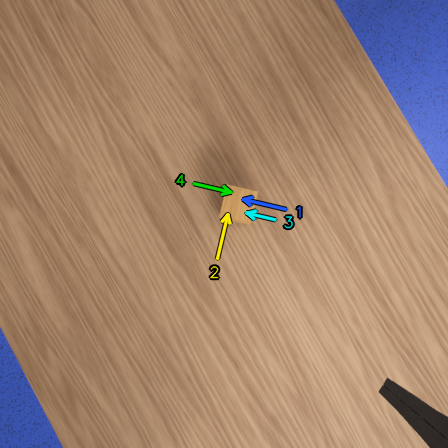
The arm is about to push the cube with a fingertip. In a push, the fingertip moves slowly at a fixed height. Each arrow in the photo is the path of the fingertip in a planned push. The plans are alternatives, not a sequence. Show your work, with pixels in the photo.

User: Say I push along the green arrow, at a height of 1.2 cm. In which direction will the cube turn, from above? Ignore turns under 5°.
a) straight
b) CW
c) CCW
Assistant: Center of mass: [238, 205]
Path: [194, 183] to [230, 192]
Looking along the push, its line passes 1.0 cm left of the center of mass.
Pushing on the left turns it clockwise.
Answer: b

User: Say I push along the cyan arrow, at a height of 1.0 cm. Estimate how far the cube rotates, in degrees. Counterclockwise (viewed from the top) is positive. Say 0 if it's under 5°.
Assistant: Center of mass: [238, 205]
Path: [275, 219] to [247, 213]
Looking along the push, its line passes 0.5 cm left of the center of mass.
Pushing on the left turns it clockwise.
Answer: -16
